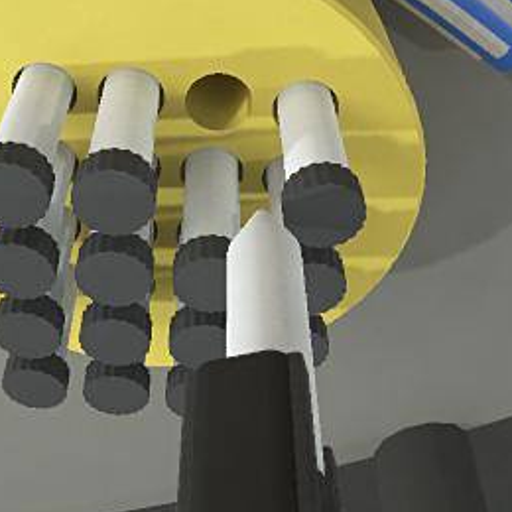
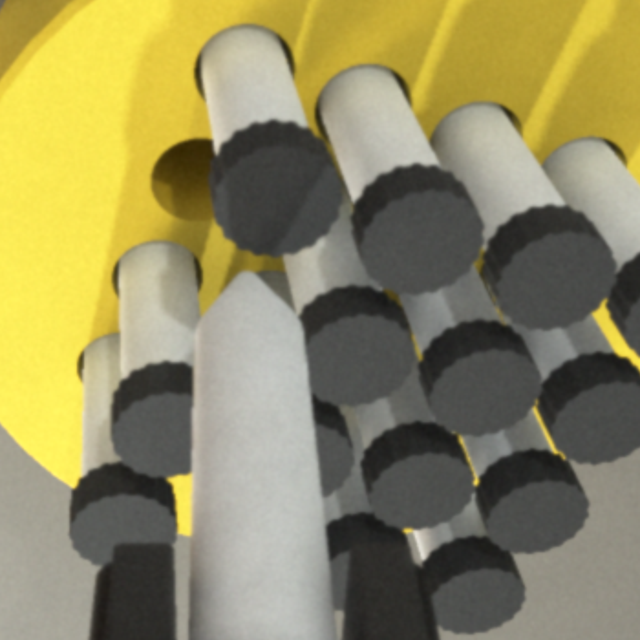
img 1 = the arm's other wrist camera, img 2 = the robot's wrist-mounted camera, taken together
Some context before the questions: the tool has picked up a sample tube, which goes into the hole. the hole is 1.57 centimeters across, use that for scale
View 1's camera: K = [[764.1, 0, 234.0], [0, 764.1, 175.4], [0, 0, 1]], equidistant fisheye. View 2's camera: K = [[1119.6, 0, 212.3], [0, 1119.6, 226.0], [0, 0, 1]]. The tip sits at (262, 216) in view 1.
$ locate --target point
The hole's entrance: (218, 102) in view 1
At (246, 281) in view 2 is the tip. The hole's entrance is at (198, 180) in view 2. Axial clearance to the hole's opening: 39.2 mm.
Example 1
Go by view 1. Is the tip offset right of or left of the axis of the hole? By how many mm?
Right, 8 mm
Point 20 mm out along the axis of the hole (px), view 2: (208, 248)
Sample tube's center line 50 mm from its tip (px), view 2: (260, 597)
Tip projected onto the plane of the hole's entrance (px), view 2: (219, 139)
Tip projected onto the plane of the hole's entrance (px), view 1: (253, 107)
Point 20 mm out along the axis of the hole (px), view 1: (219, 152)
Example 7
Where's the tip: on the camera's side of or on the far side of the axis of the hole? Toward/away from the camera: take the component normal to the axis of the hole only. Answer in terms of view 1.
Far side
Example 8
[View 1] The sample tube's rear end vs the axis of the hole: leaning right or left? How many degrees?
Left, 1°
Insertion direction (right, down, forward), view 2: [-0.08, -0.54, 0.84]
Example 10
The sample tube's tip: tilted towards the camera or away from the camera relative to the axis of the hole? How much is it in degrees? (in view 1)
Away, 5°
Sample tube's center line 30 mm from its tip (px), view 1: (267, 326)
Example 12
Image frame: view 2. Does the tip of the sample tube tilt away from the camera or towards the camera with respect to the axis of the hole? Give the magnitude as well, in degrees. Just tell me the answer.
Away, 1°
